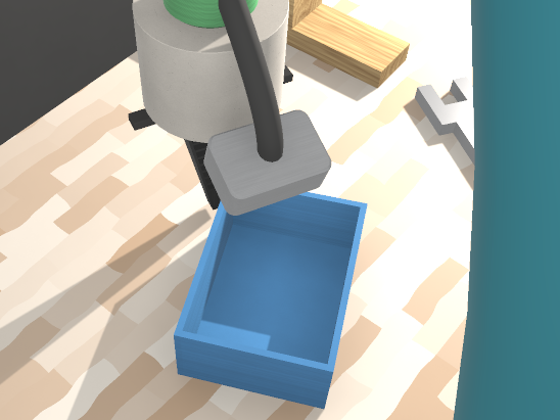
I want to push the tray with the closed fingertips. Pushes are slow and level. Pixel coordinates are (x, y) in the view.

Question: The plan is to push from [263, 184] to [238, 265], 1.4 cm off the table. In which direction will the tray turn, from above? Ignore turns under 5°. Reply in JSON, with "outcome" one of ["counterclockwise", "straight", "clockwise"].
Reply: {"outcome": "counterclockwise"}
